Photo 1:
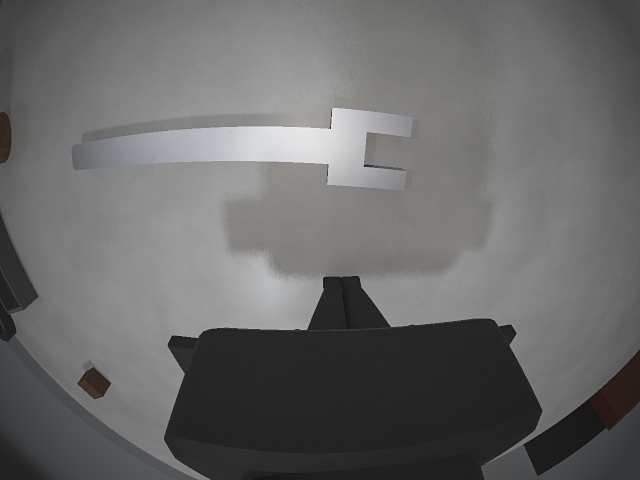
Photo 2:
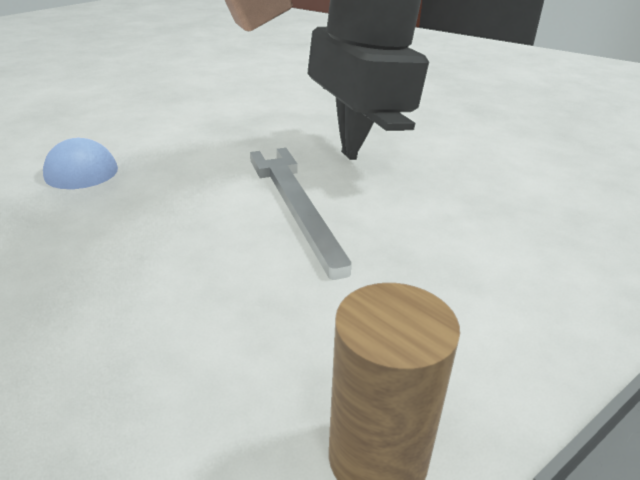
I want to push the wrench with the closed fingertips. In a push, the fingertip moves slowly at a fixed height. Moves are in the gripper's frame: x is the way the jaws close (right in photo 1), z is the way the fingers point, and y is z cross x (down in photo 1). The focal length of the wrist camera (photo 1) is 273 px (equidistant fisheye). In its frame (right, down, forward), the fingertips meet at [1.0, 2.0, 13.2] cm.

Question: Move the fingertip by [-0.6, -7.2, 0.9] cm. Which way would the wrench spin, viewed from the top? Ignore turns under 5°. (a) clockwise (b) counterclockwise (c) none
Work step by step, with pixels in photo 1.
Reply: The push goes from [341, 281] to [329, 125].
In photo 1, it goes mostly up.
The center of mass is at [223, 143].
The push's line passes right of the center of mass.
Pushing up, right of the center of mass, turns it counterclockwise.
Answer: b

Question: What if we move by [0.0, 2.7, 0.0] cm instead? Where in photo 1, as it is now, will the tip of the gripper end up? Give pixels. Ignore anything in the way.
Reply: [339, 319]

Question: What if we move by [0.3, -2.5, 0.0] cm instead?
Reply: [348, 236]
